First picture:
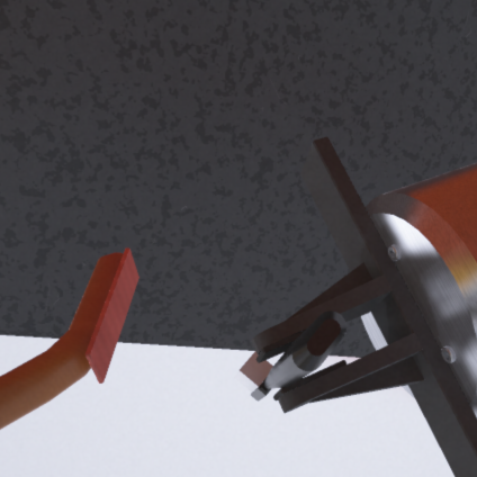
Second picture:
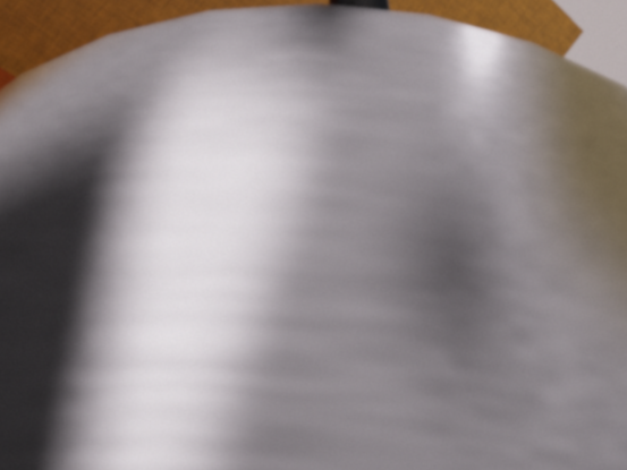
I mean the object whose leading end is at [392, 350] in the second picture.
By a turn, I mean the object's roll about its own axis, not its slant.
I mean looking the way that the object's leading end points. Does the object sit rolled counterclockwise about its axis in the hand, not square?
No

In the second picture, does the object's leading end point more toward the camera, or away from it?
Away

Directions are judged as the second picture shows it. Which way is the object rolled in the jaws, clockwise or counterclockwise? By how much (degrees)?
26° clockwise

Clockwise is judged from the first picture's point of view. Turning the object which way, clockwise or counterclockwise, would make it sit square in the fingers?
Clockwise

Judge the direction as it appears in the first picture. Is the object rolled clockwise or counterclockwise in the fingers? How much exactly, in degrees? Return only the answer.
26° counterclockwise
